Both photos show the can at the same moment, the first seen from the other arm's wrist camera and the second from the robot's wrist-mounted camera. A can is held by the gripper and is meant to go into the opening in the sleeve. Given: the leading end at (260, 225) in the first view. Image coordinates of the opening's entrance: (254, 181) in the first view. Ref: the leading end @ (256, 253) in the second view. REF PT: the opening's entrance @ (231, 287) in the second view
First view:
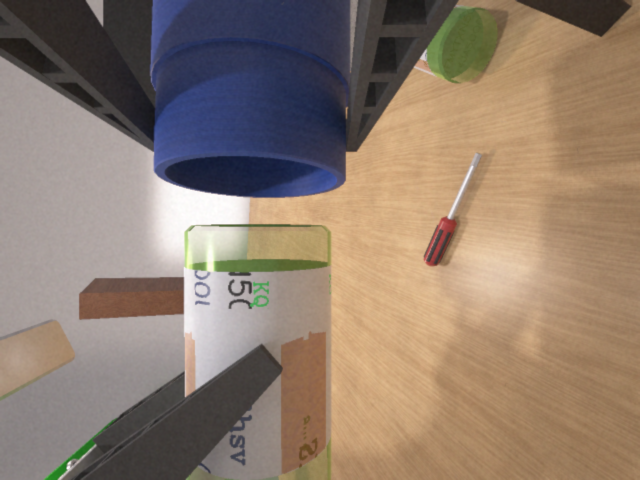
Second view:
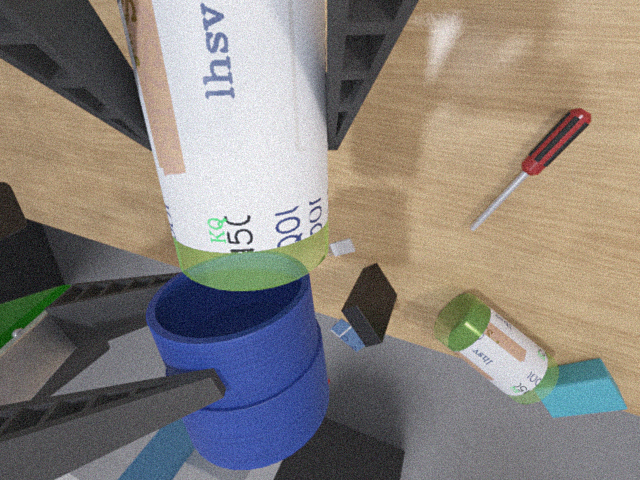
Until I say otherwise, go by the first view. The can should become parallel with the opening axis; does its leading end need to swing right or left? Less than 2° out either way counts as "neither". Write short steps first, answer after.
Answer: Leading end at (260, 225)
50 mm back along its center line: (261, 367)
If it were straight, that would be at (258, 371)
The difference has a component of 2.6 px right
At about 2.92 px/mm, that's 2.6 / 2.92 = 0.9 mm
Its tail end leans asin(0.9 / 50) = 1° that way, so its leading end points left
Answer: neither
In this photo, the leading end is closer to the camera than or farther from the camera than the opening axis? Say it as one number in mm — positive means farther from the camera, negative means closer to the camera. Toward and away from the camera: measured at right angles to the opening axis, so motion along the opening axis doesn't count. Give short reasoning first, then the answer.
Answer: The first view: leading end at (260, 225), opening at (254, 181)
The second view: leading end at (256, 253), opening at (231, 287)
Let g be the gap along the axis, d the offset away from the first view's camera, and s the offset to the right in the first view
s ≈ 2.0 mm
In the first view it looks 15.3 mm out along the axis: 0.97 g + 0.23 d = 15.3
In the second view it looks 11.2 mm across the axis (right is positive): 0.86 d + 0.51 s = 11.2
Solving: g = 13.0 mm, d = 11.8 mm
Answer: 11.8
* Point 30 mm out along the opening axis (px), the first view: (253, 276)
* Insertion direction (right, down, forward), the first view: [0.00, -1.00, 0.06]
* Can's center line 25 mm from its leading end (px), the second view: (248, 183)
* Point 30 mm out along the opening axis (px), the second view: (210, 211)
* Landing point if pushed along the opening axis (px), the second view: (263, 284)
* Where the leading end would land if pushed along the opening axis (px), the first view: (260, 189)
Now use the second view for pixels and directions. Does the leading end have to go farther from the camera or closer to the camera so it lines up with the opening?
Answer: Farther
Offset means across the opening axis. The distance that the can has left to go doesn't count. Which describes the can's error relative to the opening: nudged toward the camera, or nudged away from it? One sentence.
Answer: It's nudged toward the camera.
